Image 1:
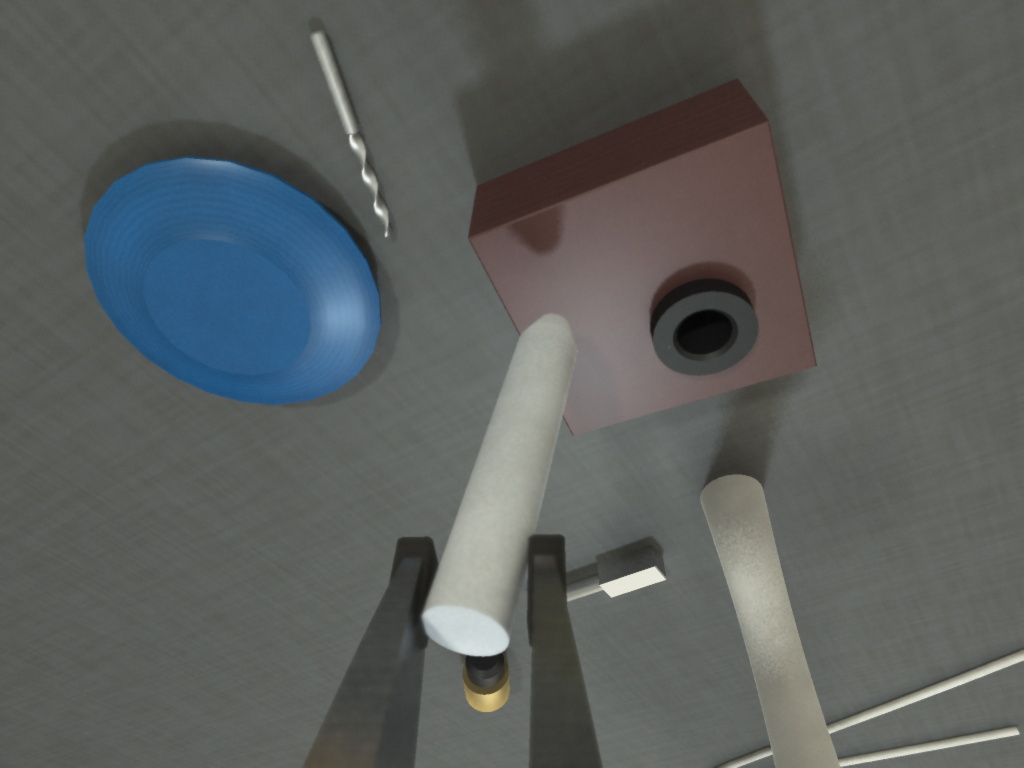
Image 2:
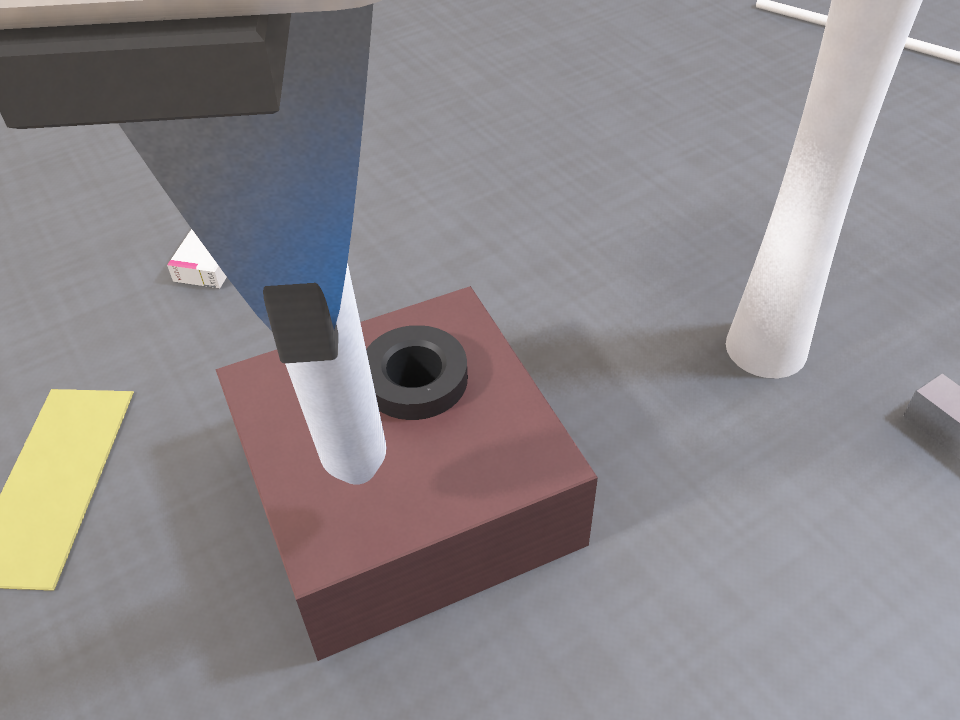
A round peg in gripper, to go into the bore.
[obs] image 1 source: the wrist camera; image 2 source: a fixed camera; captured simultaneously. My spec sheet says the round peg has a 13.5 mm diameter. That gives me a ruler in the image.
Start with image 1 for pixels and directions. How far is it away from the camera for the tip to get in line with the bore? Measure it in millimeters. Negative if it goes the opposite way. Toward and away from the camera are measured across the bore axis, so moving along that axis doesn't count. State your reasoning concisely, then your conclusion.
Image 1: tip at (553, 327), bore at (705, 335)
Image 2: tip at (357, 467), bore at (413, 363)
Let g be the gap along the axis, d the offset away from image 1's camera, and s the offset to the right in image 1
s ≈ -35.4 mm
In image 1 it looks -12.3 mm out along the axis: 0.62 g + 0.78 d + 0.13 s = -12.3
In image 2 it looks -14.0 mm across the axis (right is positive): 0.99 d - 0.14 s = -14.0
Solving: g = 11.7 mm, d = -19.1 mm
=> 19.1

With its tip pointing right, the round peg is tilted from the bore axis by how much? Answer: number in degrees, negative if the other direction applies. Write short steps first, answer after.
Tip at (553, 327)
50 mm back along its center line: (506, 489)
If it were straight, that would be at (557, 492)
The difference has a component of 49.8 px left
At about 5.54 px/mm, that's 49.8 / 5.54 = 9.0 mm
Its back end leans asin(9.0 / 50) = 10° that way, so its tip points right
=> 10
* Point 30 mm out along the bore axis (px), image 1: (730, 416)
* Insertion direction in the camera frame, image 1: [0.02, -0.65, 0.76]
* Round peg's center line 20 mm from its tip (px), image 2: (345, 422)
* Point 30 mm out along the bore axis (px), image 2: (403, 273)
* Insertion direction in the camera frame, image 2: [0.02, 0.67, 0.74]
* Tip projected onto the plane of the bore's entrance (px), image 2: (363, 496)
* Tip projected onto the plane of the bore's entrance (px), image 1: (552, 301)
